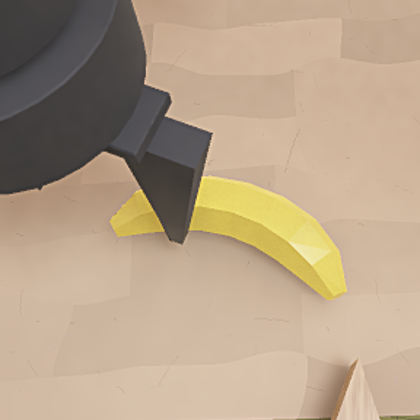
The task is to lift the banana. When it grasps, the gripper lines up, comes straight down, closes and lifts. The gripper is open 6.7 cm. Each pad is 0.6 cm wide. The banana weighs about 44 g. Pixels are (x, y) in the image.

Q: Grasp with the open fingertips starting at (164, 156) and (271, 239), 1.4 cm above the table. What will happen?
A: A finger hits the banana on the way in.
